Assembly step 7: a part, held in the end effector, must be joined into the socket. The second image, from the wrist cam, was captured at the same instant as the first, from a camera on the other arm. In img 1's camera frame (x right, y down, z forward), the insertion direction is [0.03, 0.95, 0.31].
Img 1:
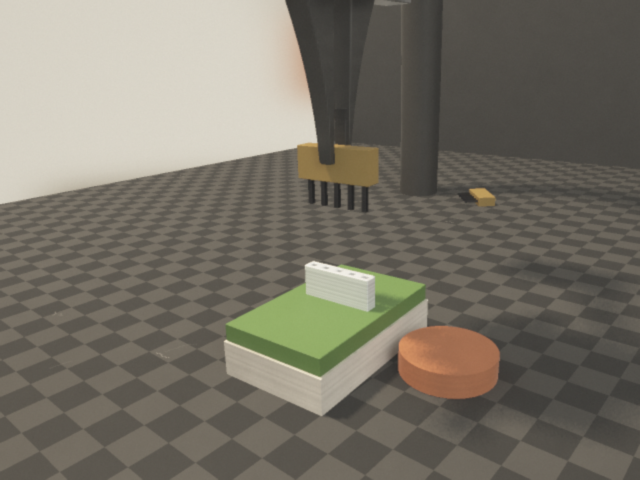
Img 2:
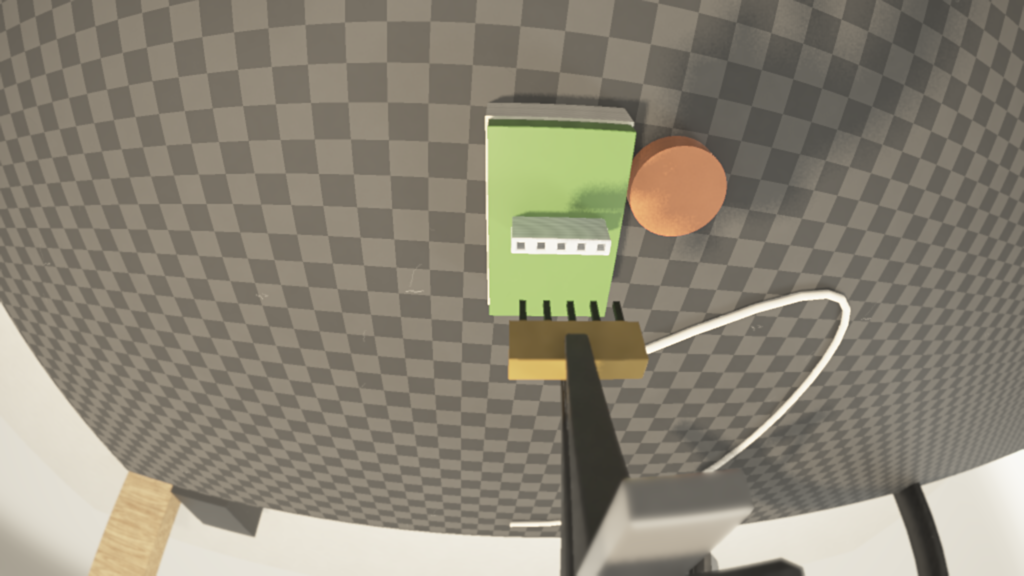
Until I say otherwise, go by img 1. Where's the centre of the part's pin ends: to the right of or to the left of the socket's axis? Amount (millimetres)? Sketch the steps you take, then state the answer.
Leading end at (337, 207), socket at (338, 270)
Gap along the axis ≈ 33.1 mm
Pushed straight in, it lands at (338, 270)
Its miss has a component of 0.0 px left
Scale that way ≈ 1.96 px/mm
Offset = 0.0 / 1.96 = 0.0 mm
Answer: 0.0 mm
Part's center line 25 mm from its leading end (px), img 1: (336, 156)
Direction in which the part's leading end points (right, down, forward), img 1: [0.03, 0.95, 0.31]
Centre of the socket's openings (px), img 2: (561, 246)
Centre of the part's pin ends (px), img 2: (569, 303)
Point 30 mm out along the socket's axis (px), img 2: (568, 296)
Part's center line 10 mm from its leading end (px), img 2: (572, 323)
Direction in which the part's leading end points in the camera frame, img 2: [0.00, -0.64, 0.77]
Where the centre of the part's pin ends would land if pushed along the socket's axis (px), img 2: (561, 247)
